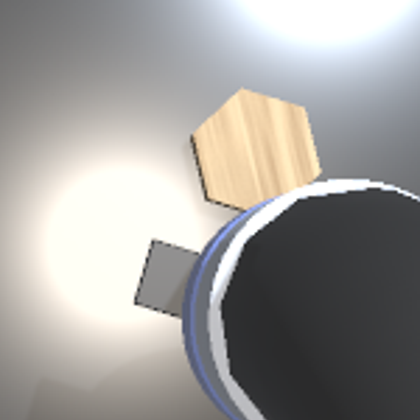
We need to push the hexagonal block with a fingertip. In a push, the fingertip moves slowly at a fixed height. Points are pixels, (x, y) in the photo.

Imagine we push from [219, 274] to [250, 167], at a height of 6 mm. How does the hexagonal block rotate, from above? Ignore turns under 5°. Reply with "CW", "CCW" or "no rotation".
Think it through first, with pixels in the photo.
In the photo, it goes mostly up.
The center of mass is at [254, 154].
The push's line passes through the center of mass.
Pushing up, through the center of mass, slides it with almost no turn.
Answer: no rotation
